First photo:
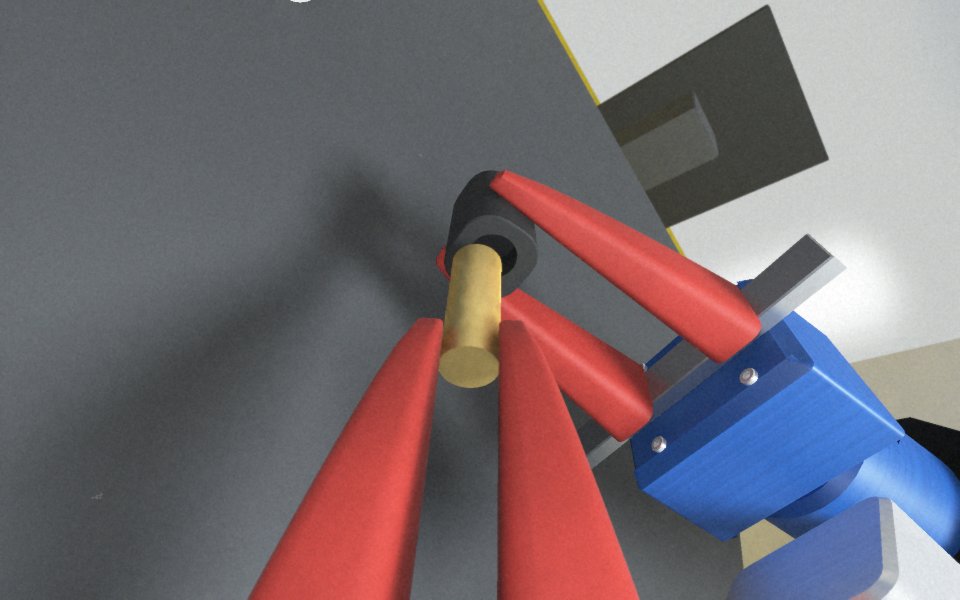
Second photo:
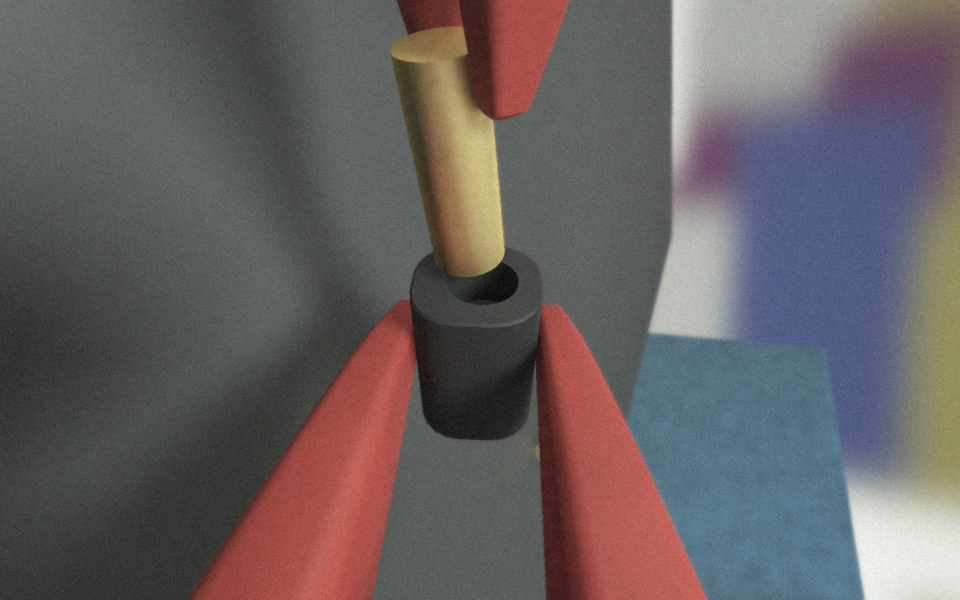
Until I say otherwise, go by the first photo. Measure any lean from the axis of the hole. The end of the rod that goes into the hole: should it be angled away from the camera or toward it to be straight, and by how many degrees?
Away from the camera, 7°
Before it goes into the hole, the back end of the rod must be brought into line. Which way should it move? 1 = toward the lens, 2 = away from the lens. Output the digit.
1
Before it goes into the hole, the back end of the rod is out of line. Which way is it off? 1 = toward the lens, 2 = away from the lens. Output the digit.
2
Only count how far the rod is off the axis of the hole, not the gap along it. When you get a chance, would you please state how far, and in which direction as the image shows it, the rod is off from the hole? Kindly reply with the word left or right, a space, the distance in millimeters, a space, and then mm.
left 4.0 mm
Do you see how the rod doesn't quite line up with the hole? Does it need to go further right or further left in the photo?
It needs to go further right.
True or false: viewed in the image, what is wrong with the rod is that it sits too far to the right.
False
